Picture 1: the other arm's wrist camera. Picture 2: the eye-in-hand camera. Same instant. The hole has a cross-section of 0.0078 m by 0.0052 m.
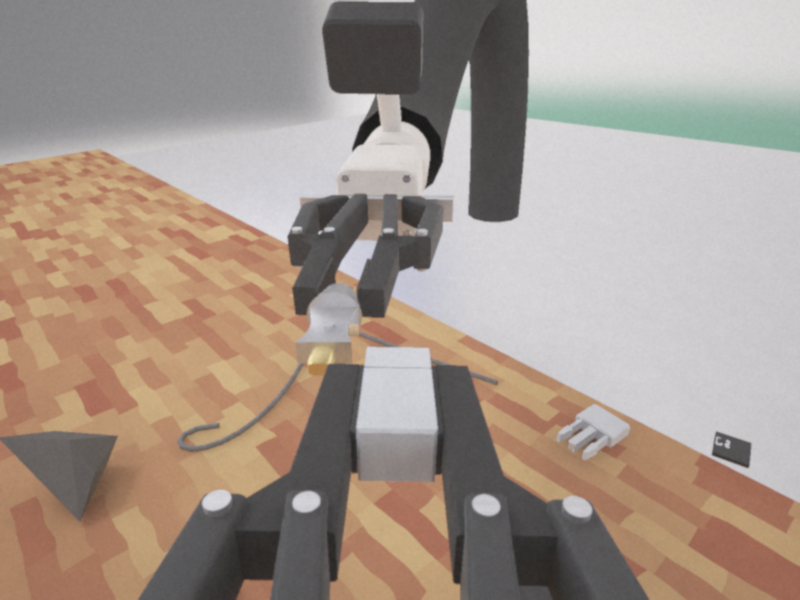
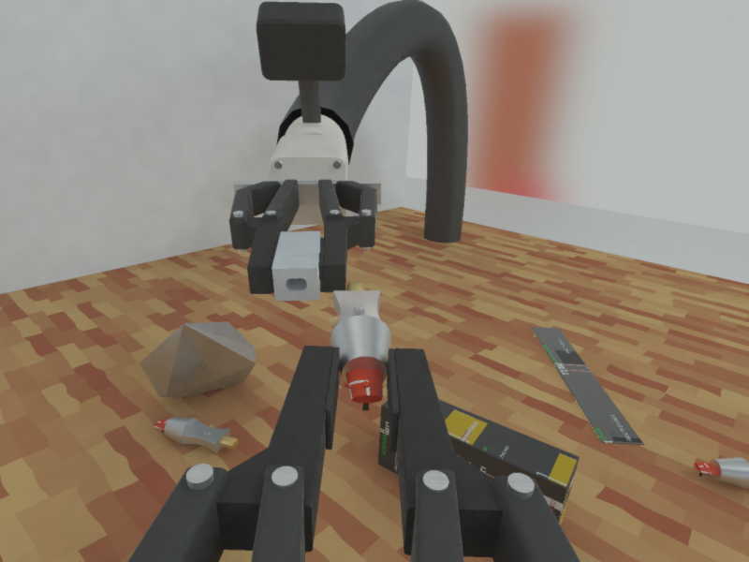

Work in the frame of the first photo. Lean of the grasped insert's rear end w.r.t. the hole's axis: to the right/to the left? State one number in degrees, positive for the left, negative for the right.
0
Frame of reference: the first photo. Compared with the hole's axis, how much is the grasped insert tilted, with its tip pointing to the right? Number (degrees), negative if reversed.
0
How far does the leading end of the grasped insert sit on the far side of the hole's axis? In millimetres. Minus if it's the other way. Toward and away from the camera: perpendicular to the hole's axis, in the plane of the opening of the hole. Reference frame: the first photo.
+4.3
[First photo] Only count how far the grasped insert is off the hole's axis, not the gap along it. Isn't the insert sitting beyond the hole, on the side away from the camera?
Yes
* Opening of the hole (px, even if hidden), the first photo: [397, 369]
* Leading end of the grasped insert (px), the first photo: [319, 369]
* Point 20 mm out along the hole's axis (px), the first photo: [398, 336]
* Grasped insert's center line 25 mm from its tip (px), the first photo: [330, 329]
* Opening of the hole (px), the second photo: [296, 284]
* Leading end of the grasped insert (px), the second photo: [355, 286]
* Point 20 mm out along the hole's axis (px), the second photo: [292, 312]
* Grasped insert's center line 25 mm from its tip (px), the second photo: [359, 322]
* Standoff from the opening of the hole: 0.9 mm
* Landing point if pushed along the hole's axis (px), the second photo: [355, 285]
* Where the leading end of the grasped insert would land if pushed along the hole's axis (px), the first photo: [318, 371]
